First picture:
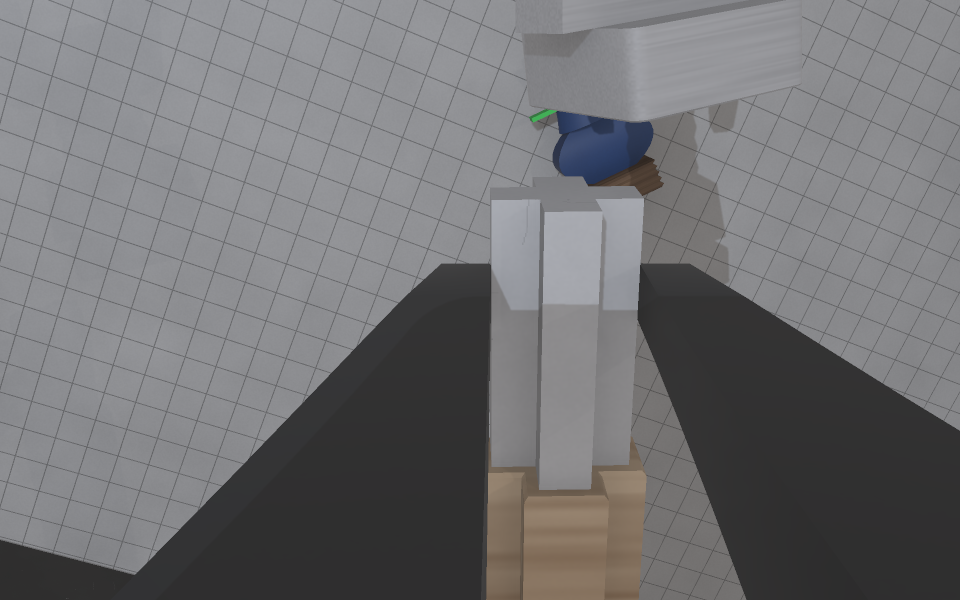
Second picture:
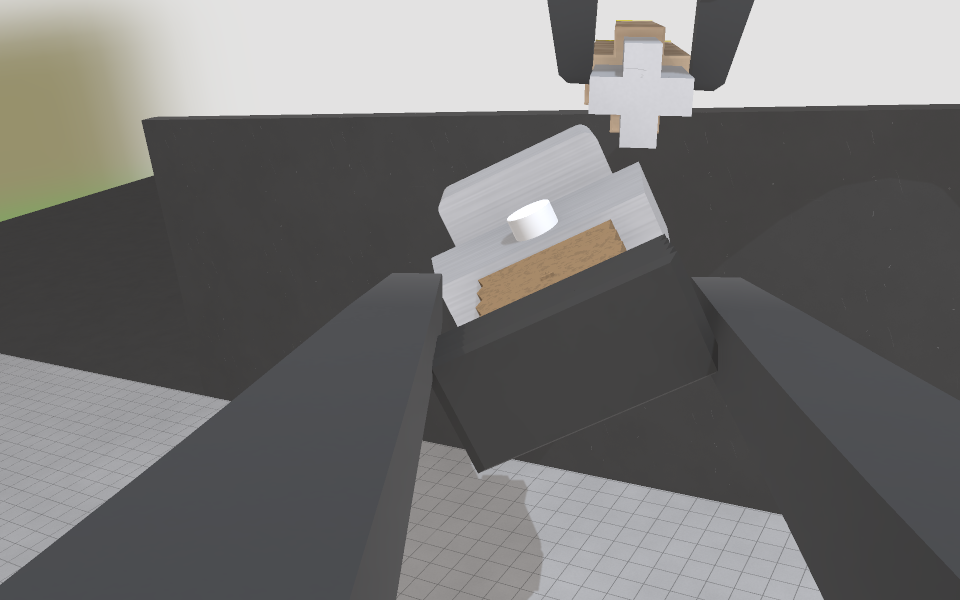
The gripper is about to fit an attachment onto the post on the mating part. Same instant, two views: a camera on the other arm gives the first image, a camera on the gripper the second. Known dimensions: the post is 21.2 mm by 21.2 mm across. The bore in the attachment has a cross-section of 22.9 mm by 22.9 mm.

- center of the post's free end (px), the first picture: [564, 192]
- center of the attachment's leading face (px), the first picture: [659, 95]
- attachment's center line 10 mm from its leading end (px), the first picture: [655, 33]
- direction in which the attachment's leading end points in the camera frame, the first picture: [0.13, 0.93, 0.35]
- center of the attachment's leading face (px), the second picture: [545, 227]
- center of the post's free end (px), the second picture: [640, 96]
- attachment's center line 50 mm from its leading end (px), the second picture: [559, 299]
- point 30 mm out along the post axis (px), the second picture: [644, 112]
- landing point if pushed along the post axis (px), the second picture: [548, 217]
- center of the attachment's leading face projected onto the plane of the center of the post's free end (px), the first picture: [655, 155]

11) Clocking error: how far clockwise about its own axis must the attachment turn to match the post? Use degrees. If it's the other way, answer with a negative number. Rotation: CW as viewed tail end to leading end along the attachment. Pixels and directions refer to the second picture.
26

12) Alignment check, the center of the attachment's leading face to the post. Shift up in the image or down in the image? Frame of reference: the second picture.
up

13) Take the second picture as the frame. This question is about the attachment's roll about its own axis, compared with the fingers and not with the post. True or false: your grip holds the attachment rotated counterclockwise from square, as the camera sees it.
True

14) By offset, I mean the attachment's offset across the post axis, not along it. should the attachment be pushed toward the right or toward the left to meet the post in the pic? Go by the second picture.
toward the right

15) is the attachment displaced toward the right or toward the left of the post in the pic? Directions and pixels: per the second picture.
toward the left

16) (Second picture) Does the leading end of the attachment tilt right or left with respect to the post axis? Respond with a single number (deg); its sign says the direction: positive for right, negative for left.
-7

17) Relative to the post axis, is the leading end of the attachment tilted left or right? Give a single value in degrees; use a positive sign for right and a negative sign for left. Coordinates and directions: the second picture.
-7
